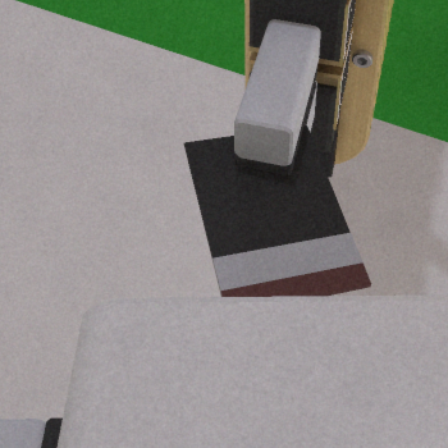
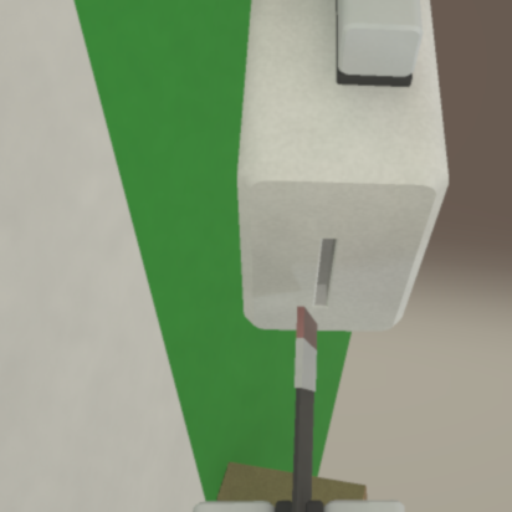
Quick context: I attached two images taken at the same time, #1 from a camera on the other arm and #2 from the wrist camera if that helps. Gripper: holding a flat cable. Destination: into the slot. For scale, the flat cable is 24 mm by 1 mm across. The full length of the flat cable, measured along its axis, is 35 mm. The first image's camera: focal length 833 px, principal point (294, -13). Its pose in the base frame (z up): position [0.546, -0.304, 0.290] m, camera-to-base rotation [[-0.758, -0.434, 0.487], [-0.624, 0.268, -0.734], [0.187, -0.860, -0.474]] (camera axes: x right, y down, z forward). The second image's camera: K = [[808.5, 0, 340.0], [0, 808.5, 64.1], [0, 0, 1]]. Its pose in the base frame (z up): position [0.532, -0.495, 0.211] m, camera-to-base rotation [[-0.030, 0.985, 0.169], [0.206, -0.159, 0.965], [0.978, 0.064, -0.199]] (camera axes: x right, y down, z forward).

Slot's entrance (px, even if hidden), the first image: (266, 344)
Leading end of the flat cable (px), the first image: (300, 300)
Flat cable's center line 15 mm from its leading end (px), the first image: (275, 222)
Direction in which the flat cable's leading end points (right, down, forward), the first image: [0.28, 0.61, -0.74]
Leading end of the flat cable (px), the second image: (308, 315)
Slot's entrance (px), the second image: (324, 275)
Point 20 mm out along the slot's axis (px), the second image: (324, 408)
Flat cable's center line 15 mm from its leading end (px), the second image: (304, 428)
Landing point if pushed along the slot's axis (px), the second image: (309, 261)
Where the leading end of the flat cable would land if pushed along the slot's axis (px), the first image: (301, 353)
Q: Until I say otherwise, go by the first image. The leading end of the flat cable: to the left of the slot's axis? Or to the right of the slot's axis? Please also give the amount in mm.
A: 5 mm right
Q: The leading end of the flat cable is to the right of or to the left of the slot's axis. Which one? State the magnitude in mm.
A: 5 mm right
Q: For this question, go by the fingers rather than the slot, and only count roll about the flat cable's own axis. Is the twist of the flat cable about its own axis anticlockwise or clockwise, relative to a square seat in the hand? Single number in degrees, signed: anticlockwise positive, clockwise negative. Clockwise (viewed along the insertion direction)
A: +5.2
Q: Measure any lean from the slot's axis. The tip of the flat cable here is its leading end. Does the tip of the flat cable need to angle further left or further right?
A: Further left
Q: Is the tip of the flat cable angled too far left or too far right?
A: Too far right
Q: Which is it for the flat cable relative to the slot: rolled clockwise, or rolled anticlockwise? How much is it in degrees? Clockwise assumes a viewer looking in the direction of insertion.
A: 6.7° anticlockwise
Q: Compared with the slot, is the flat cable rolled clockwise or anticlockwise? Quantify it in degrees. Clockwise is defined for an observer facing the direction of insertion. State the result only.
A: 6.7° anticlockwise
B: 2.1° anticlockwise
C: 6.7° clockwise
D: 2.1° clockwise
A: A
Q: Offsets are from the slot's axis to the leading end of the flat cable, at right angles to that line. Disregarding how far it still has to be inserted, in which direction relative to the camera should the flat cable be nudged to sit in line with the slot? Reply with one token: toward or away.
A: toward
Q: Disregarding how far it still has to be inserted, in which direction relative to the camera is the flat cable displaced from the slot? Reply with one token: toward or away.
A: away
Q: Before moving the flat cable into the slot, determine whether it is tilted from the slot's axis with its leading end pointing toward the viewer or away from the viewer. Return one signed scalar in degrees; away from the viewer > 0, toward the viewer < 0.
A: -0.3
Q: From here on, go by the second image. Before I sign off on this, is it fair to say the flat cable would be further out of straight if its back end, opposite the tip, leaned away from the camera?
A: Yes
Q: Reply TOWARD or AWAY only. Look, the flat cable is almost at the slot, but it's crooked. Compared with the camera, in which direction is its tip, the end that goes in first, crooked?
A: TOWARD
